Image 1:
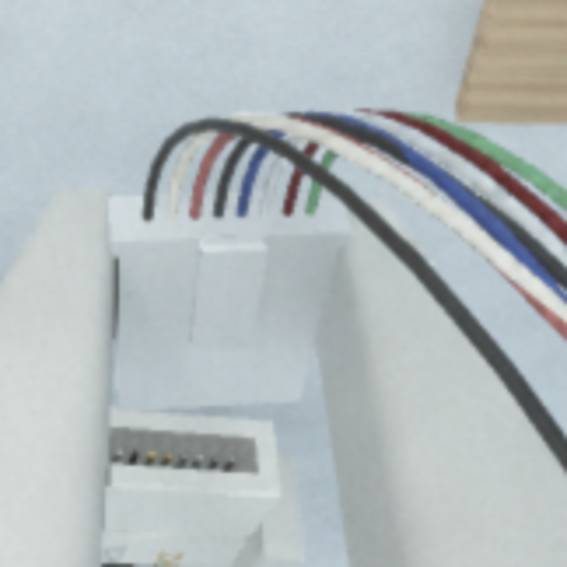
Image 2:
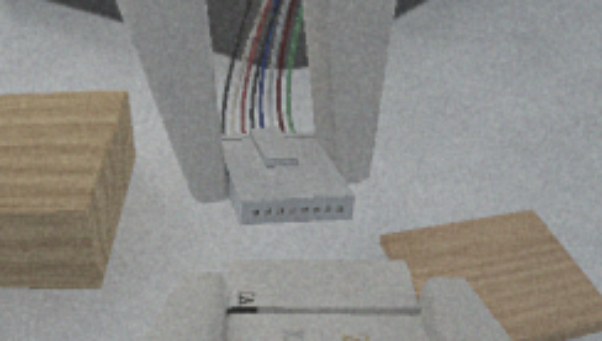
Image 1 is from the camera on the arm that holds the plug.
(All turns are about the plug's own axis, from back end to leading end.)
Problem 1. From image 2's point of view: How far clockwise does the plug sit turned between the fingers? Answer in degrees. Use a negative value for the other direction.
5

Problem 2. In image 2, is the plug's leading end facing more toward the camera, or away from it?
toward
